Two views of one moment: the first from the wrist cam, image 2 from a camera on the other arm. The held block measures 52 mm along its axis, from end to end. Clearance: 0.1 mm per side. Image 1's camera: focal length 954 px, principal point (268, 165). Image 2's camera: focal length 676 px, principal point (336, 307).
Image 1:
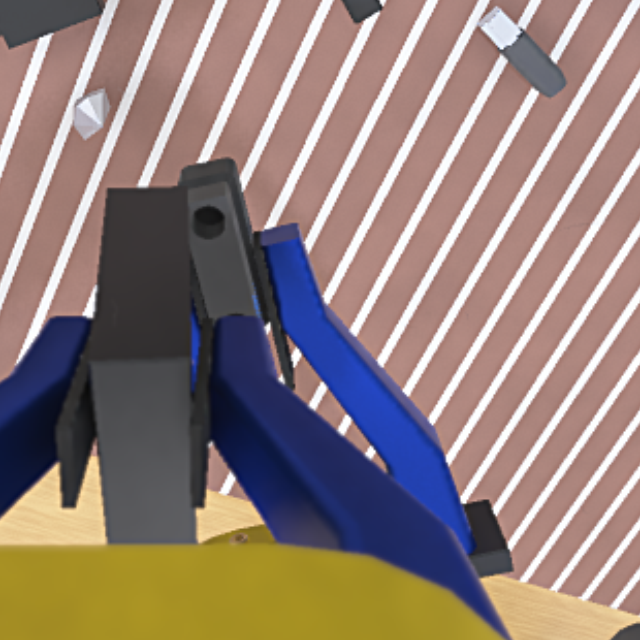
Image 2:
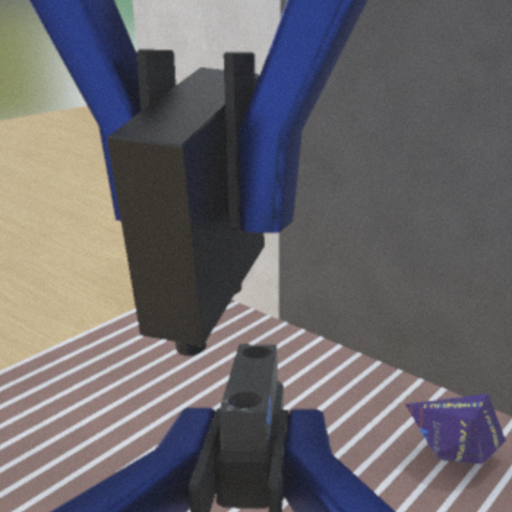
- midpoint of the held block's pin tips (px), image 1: (153, 253)
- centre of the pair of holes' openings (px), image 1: (222, 276)
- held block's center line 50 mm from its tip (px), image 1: (147, 458)
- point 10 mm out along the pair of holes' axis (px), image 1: (220, 297)
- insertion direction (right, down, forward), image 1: [-0.02, -0.28, 0.96]
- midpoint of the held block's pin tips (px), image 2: (211, 317)
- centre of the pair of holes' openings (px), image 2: (251, 374)
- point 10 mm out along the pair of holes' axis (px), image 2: (250, 333)
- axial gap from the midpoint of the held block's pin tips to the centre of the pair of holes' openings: 9.1 mm
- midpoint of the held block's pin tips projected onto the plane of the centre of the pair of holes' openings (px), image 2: (212, 352)
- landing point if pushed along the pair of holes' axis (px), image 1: (157, 236)

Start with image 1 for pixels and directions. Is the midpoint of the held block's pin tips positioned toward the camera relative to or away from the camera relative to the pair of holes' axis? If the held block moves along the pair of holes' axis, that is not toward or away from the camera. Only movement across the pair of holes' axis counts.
toward

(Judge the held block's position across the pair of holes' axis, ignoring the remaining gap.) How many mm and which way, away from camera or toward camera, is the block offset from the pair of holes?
6.3 mm toward the camera.

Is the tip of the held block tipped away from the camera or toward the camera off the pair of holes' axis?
toward

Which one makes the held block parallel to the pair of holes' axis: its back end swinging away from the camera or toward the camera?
toward

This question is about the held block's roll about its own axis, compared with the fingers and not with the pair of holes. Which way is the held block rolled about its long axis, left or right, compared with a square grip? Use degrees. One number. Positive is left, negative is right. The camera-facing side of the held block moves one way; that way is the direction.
-1

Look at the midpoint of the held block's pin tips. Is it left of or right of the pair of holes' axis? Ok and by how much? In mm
left, 14.0 mm

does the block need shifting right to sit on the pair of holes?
yes

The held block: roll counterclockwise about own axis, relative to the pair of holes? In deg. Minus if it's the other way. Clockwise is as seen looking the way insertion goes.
-13
